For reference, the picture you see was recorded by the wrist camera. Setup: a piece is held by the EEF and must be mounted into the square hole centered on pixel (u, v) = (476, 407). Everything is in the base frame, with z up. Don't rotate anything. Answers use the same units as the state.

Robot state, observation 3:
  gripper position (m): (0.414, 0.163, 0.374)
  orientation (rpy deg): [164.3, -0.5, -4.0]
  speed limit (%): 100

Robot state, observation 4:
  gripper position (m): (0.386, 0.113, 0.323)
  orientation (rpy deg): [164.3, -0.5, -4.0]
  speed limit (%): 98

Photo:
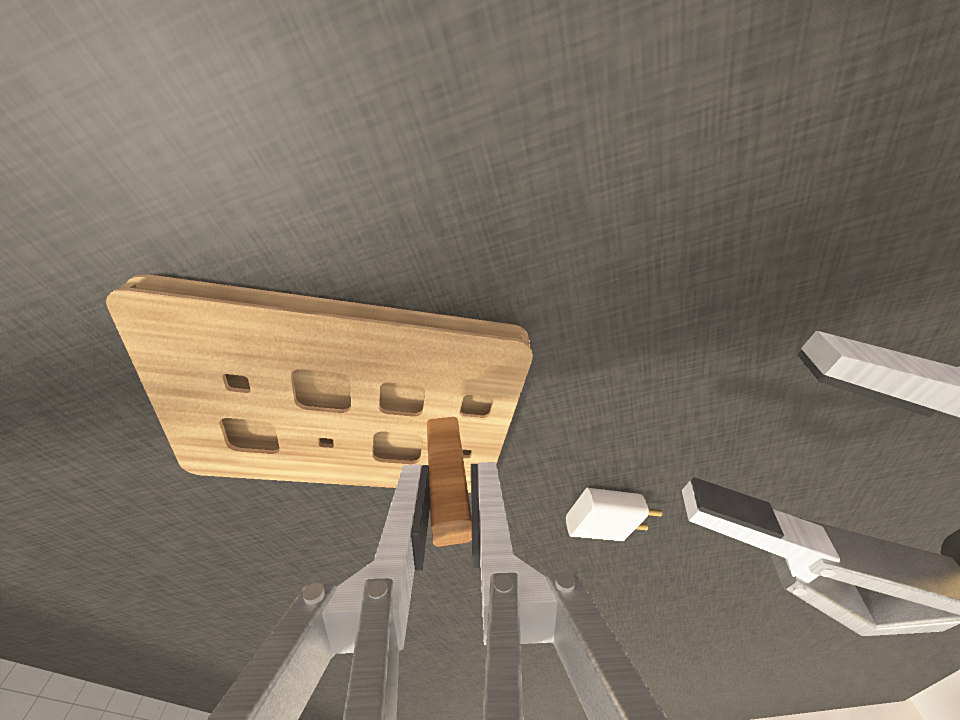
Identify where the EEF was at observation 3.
(0.414, 0.163, 0.374)

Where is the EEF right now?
(0.386, 0.113, 0.323)

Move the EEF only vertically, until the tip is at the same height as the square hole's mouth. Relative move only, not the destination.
(0.000, 0.000, -0.023)
